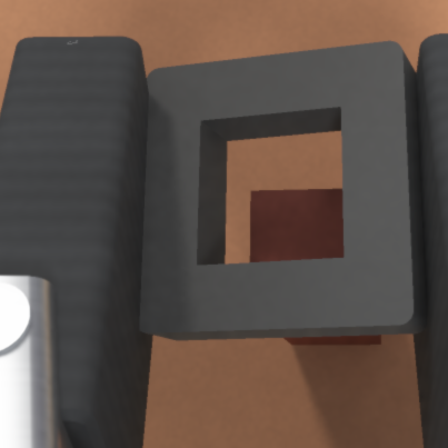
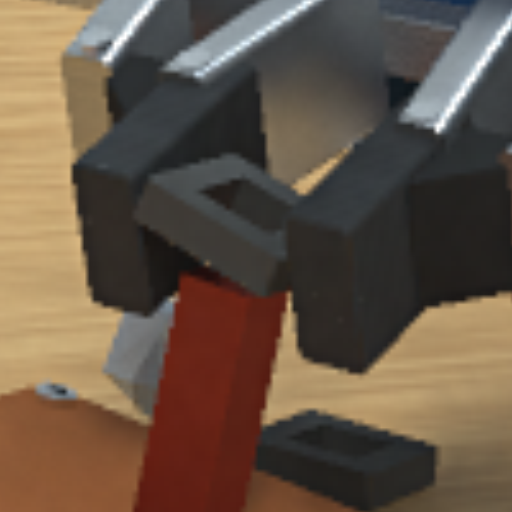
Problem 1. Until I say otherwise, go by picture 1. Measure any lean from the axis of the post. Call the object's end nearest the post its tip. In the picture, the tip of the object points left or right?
right

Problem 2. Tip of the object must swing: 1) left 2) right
1

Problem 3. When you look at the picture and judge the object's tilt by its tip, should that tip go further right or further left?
The tip should go further left.

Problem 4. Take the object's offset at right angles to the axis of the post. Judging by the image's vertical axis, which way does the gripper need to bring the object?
Down

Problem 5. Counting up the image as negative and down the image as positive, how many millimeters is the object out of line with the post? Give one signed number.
-2.7 mm

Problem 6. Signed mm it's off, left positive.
0.9 mm

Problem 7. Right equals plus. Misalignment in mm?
-0.9 mm
